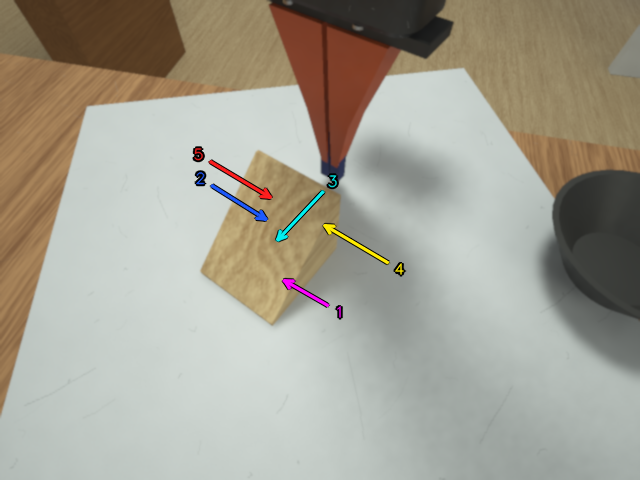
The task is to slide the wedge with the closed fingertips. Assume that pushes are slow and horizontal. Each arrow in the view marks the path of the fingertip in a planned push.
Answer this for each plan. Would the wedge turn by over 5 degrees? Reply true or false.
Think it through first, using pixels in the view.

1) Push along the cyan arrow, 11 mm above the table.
Center of mass: (277, 234)
Path: (322, 192) to (277, 239)
The line of the push goes through the center of mass.
That leaves almost no lever to turn it.
Answer: false
